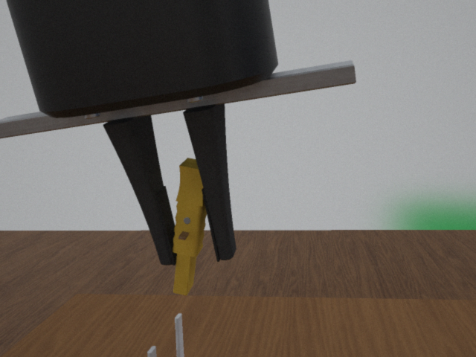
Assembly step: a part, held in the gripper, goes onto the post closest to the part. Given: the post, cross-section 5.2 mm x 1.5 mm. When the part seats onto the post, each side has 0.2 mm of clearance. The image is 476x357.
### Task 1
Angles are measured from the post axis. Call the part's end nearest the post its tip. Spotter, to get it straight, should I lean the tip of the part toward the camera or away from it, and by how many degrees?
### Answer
Toward the camera, 13°
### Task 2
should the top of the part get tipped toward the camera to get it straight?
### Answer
no
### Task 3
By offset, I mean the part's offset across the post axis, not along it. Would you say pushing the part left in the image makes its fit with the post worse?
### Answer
No
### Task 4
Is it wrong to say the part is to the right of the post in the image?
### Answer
No
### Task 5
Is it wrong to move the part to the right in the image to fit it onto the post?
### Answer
Yes
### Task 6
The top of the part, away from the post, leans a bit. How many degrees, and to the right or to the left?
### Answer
8° to the right
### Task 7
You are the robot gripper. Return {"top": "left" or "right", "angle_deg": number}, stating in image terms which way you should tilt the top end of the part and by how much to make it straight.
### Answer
{"top": "left", "angle_deg": 8}
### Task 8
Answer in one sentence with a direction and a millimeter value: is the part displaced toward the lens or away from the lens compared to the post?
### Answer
It is displaced 4.1 mm away from the lens.
